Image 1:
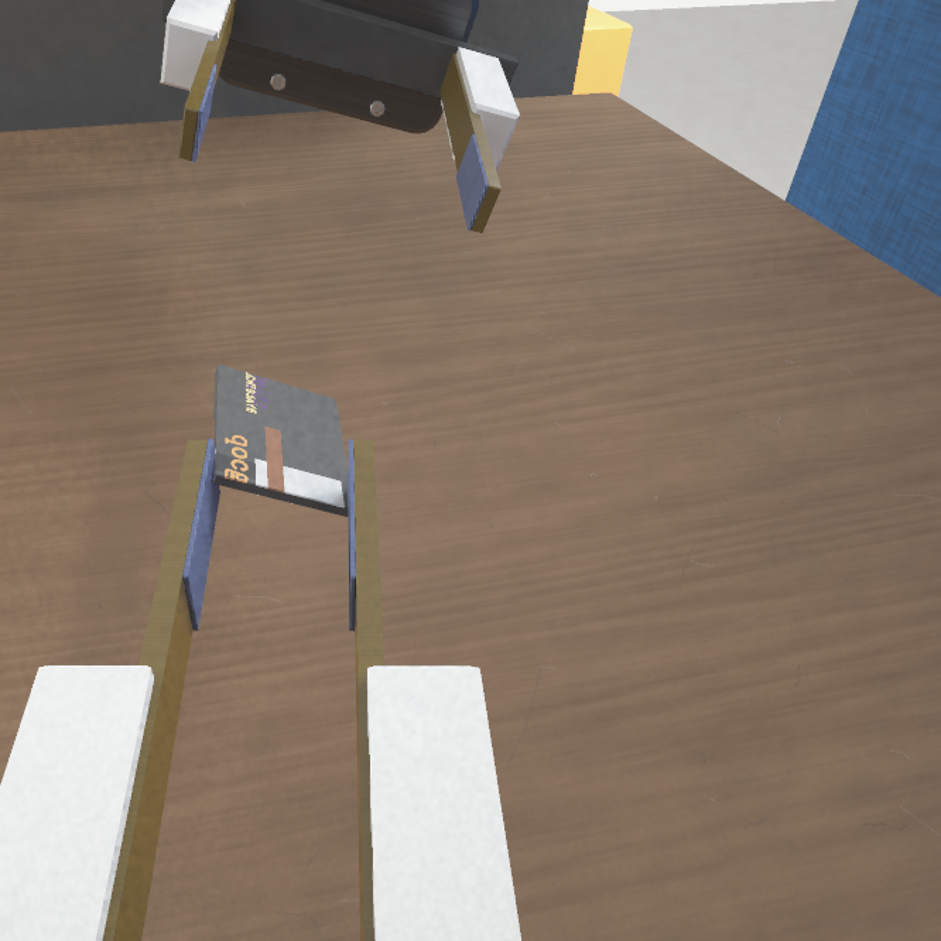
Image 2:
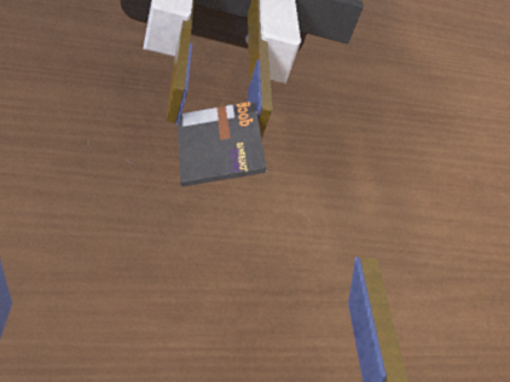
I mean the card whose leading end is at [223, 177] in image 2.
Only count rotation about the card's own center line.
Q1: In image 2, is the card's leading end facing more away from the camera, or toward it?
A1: toward
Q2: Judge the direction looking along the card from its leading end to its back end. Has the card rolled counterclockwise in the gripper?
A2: yes
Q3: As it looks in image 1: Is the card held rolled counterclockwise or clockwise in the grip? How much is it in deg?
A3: clockwise, 23°
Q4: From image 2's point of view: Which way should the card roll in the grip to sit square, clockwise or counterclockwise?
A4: clockwise
